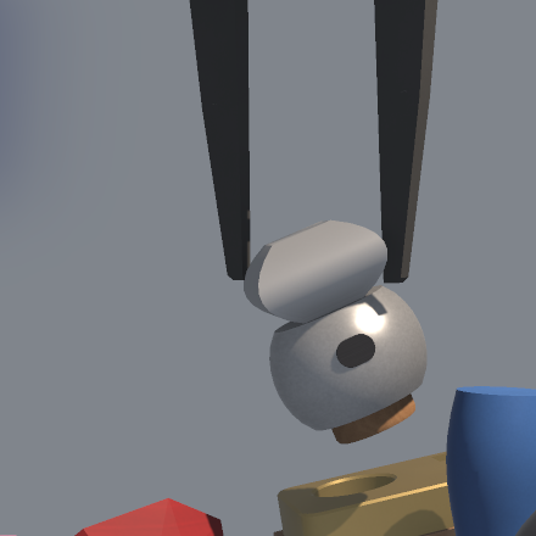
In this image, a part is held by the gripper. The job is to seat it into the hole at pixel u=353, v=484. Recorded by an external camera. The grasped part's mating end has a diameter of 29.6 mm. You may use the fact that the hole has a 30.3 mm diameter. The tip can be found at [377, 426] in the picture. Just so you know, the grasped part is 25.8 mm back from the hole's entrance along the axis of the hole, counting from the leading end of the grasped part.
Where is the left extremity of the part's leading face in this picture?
[339, 442]
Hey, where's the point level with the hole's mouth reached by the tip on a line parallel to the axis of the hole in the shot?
[389, 500]
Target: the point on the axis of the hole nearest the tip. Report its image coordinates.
[342, 415]
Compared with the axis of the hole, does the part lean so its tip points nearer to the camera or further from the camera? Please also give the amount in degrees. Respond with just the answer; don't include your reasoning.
further, 1°
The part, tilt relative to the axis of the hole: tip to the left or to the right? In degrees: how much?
right, 13°
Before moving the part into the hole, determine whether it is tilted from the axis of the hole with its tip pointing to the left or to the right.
right
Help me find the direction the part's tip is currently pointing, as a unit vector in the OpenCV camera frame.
[0.38, 0.92, 0.01]
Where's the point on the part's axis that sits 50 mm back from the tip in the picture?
[321, 292]
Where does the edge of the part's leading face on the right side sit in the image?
[415, 409]
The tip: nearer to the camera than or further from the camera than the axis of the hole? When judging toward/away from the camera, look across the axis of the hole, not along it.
nearer
